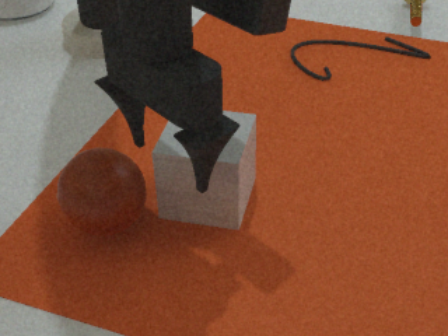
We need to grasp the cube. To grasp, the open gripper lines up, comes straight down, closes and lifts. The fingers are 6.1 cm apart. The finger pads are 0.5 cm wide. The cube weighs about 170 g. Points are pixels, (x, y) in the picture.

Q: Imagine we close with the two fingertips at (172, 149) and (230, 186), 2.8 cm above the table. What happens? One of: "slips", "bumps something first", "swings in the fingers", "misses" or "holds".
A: bumps something first
